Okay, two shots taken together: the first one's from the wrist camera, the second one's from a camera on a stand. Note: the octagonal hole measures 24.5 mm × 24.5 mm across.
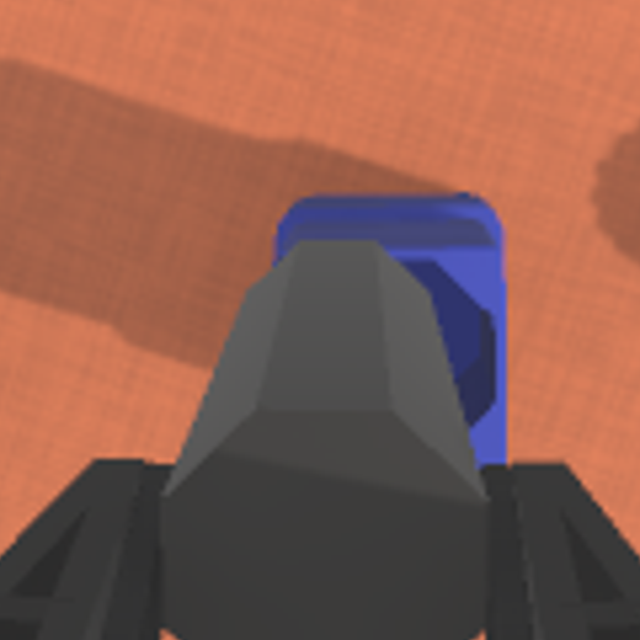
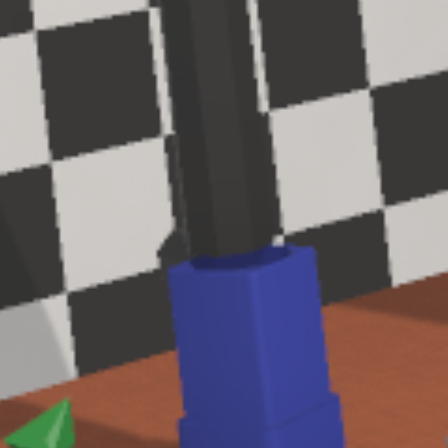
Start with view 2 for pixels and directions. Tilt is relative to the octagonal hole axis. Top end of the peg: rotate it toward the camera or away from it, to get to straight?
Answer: Away
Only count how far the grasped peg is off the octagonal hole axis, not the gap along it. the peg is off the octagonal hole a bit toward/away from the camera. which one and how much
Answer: away, 7.1 mm
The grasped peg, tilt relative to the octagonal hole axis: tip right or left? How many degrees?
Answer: 0 degrees
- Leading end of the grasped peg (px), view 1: (337,330)
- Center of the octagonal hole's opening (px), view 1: (390,362)
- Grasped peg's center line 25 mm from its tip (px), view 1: (335,369)
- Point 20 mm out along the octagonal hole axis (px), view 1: (390,392)
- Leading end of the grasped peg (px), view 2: (230,244)
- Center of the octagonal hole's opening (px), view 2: (240,257)
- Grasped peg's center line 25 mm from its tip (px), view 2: (219,145)
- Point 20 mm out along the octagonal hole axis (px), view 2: (231,177)
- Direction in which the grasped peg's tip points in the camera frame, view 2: [0.11, 0.99, 0.07]
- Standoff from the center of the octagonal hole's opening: 2.1 mm
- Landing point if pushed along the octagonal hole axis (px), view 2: (231,252)
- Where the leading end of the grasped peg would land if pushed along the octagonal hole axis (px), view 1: (338,328)
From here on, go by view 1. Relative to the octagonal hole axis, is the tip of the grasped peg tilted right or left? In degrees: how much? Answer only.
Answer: 1 degree left
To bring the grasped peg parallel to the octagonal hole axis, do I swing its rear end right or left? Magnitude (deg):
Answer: 1 degree left
